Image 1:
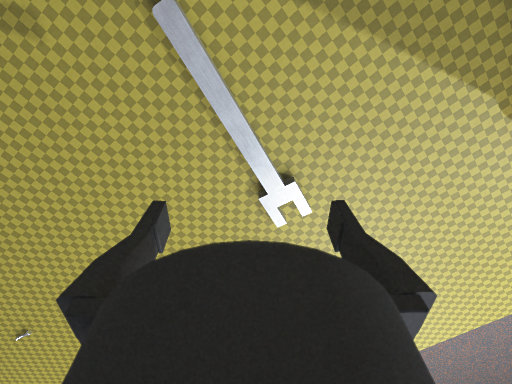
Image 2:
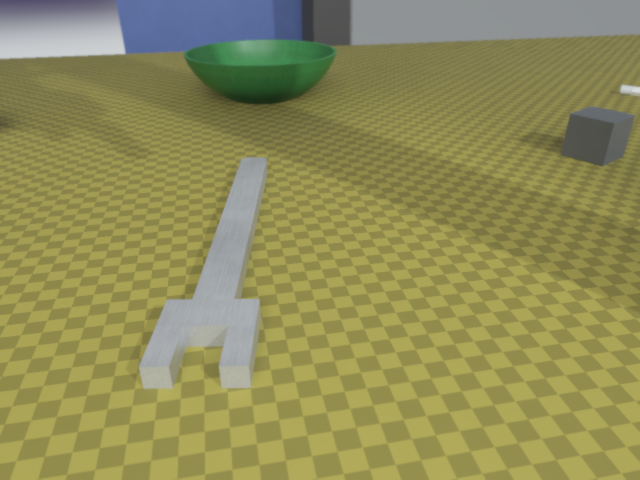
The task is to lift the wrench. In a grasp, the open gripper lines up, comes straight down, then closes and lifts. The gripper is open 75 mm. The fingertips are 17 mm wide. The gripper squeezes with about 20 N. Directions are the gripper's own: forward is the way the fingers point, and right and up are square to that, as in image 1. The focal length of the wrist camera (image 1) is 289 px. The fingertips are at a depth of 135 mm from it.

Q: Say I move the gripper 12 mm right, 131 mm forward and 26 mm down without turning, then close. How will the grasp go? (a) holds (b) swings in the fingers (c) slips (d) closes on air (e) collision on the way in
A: a

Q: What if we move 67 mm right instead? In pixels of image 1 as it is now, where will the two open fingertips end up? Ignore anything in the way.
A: (311, 214) and (467, 214)

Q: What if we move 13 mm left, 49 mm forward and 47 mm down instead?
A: (176, 227) and (284, 227)

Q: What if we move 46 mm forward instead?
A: (186, 169) and (310, 169)

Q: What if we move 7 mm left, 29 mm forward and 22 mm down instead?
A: (173, 215) and (299, 214)

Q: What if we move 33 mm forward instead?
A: (182, 180) and (315, 180)

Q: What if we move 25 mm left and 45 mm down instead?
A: (134, 282) and (271, 280)

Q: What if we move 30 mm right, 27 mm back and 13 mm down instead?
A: (230, 280) and (409, 278)
